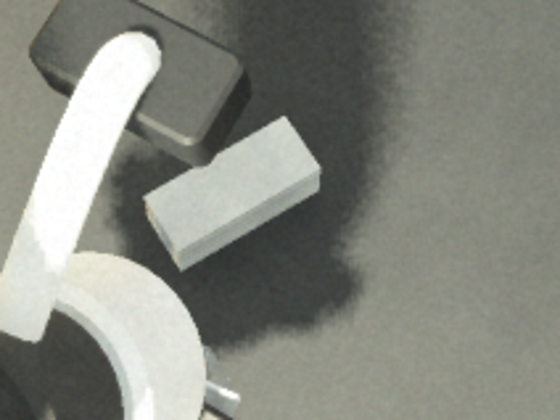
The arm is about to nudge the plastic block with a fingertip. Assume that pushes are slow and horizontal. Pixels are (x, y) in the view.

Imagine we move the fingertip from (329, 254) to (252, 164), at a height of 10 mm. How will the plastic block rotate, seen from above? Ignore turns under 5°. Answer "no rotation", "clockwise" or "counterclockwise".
counterclockwise
